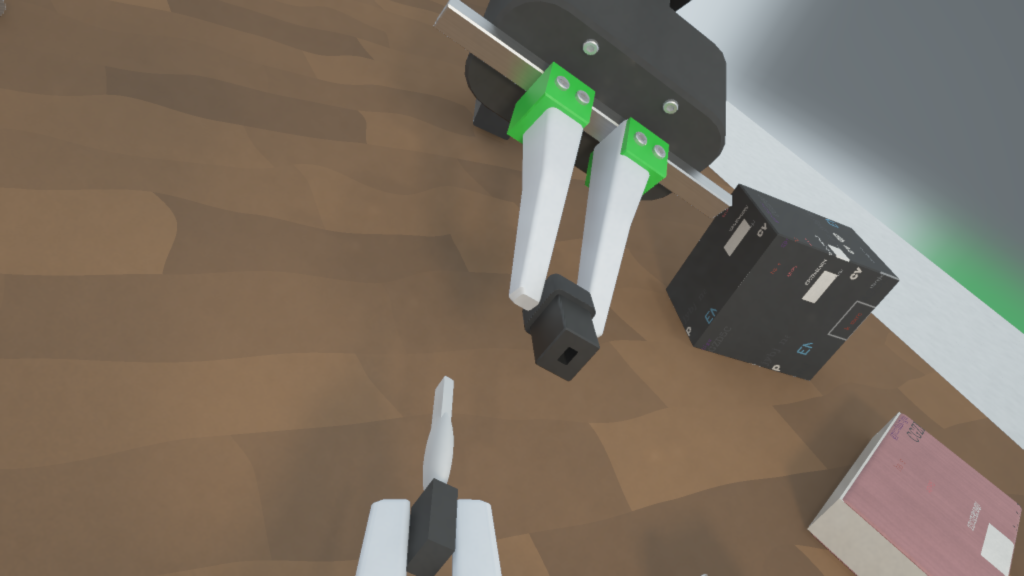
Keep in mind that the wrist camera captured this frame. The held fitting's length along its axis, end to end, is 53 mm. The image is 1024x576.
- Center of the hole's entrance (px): [567, 356]
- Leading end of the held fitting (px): [445, 380]
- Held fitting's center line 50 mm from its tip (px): [430, 546]
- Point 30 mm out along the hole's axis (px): [585, 441]
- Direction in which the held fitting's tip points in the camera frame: [-0.03, -0.45, 0.89]
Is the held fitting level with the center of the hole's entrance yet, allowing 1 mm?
No
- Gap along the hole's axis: 8.3 mm
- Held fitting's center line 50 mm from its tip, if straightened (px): [439, 560]
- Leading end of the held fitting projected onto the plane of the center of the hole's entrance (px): [445, 358]
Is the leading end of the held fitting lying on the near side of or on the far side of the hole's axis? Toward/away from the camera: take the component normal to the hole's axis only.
Near side
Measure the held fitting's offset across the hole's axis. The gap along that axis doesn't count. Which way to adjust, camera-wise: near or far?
Far.
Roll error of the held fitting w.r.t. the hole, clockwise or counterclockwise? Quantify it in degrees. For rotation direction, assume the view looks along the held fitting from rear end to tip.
Counterclockwise, 2°
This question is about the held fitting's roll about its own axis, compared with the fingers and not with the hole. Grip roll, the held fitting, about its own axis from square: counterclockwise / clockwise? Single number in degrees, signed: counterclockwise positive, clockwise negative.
-29
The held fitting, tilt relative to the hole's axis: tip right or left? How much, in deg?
Right, 1°
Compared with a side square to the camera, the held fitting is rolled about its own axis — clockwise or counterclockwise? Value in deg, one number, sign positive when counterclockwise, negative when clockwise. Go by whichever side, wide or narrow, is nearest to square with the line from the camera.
-26
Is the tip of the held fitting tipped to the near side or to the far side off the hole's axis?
Far side
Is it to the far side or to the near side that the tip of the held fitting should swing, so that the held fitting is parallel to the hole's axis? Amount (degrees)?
Near side, 4°
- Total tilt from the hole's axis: 4°
